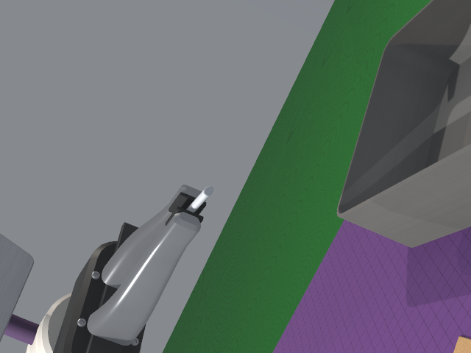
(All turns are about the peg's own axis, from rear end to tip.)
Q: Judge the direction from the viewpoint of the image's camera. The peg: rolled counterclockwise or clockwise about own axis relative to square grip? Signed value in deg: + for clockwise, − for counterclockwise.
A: 24
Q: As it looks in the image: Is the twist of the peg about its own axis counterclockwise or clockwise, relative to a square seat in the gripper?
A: Clockwise
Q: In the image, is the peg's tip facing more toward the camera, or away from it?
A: Toward
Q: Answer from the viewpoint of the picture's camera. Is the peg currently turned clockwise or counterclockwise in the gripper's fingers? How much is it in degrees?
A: 24° clockwise
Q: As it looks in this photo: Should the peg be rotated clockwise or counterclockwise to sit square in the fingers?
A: Counterclockwise
